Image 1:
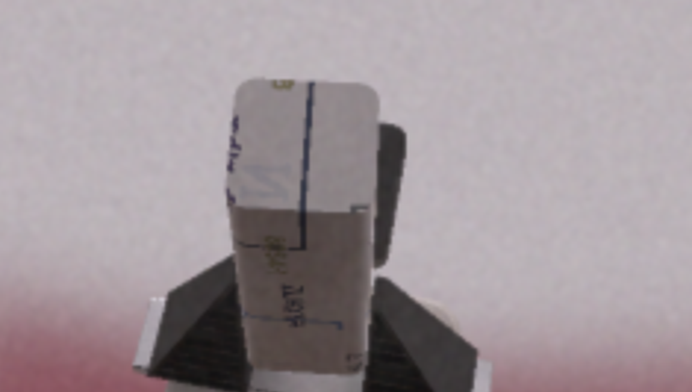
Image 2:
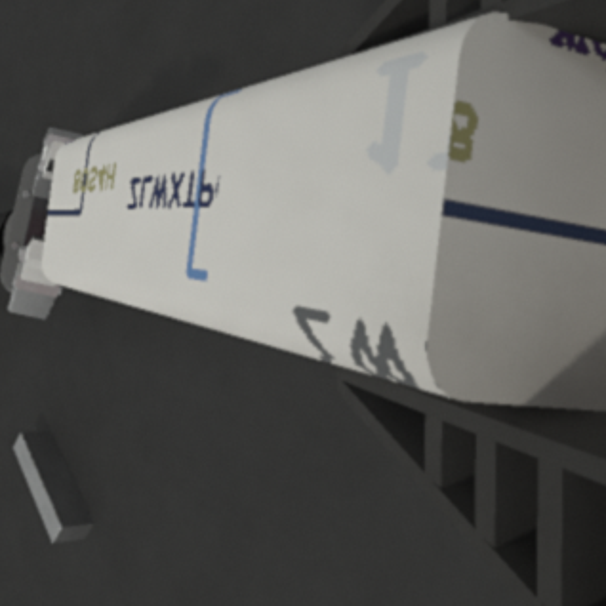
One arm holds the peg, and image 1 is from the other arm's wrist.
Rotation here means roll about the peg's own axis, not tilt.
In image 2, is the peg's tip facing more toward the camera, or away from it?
away

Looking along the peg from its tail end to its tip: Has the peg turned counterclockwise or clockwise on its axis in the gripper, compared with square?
clockwise

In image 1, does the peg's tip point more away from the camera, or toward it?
toward
